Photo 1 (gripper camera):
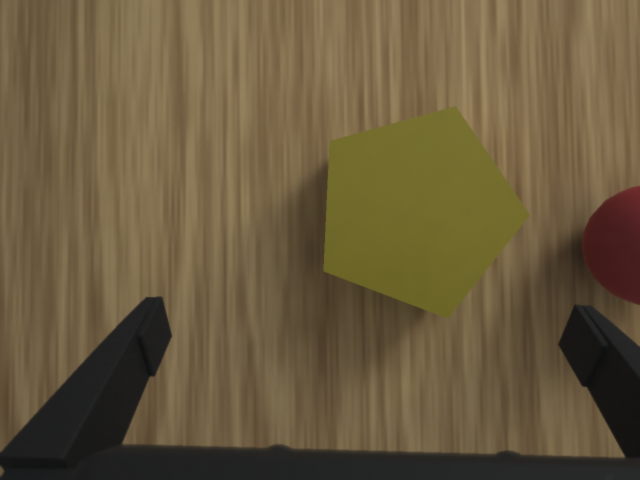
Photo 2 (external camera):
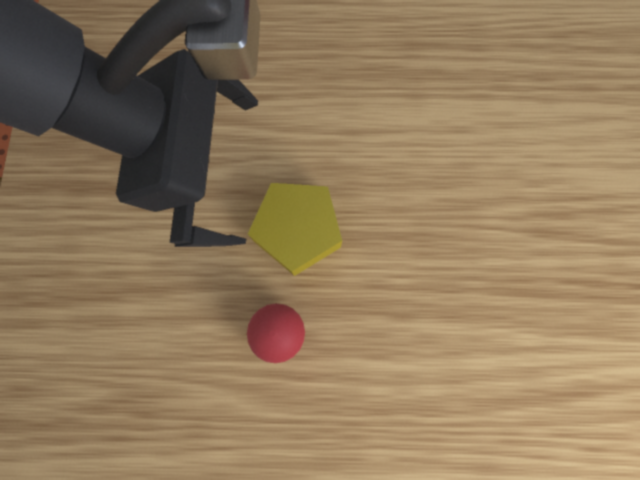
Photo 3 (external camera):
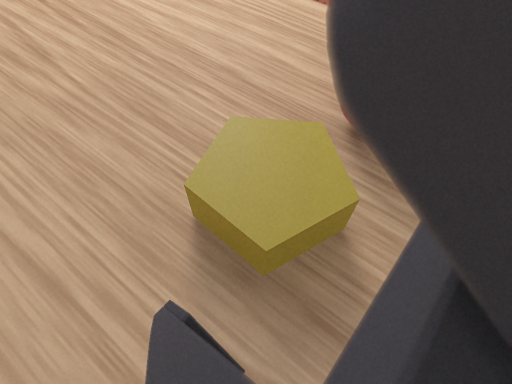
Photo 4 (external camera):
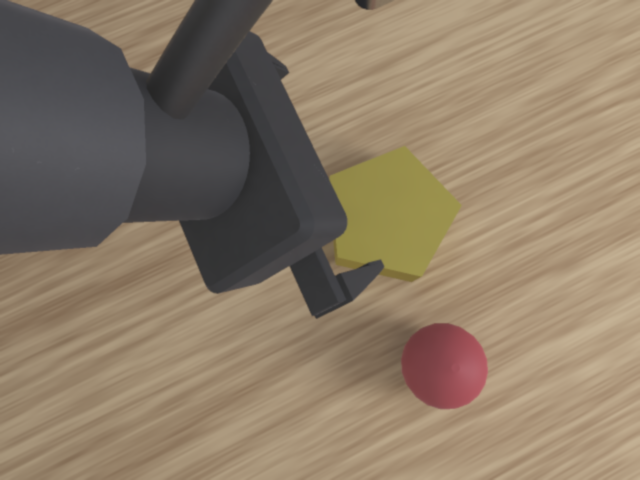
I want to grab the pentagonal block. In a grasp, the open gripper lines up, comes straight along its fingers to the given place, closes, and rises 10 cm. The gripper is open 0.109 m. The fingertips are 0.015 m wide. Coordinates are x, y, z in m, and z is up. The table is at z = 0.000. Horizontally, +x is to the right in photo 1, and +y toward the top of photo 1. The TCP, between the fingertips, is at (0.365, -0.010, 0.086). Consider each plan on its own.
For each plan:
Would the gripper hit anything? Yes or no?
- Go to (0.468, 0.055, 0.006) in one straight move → Yes
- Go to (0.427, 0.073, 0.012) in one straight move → Yes
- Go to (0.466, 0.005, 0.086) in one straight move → No
